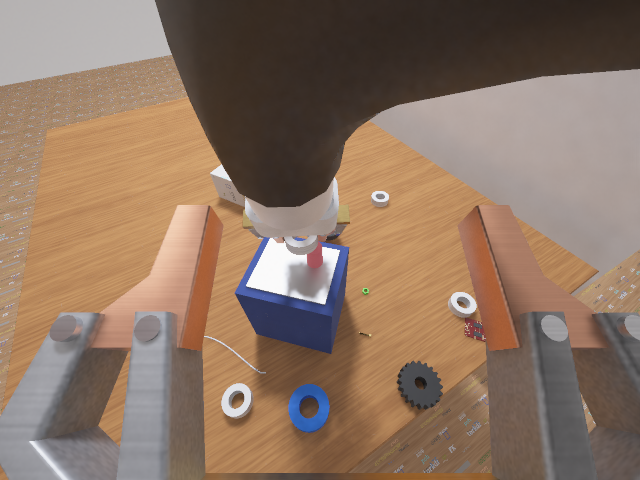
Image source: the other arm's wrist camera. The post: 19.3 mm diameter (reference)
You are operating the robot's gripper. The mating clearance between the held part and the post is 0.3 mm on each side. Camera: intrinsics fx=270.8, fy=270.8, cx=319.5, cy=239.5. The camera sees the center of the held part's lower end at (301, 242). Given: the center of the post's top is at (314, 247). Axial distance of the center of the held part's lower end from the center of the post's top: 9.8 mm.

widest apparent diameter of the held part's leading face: 33 px
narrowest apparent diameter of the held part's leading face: 25 px
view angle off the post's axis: 39°
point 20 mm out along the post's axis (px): (313, 235)
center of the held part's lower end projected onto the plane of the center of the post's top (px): (302, 247)
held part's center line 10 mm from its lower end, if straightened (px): (301, 236)
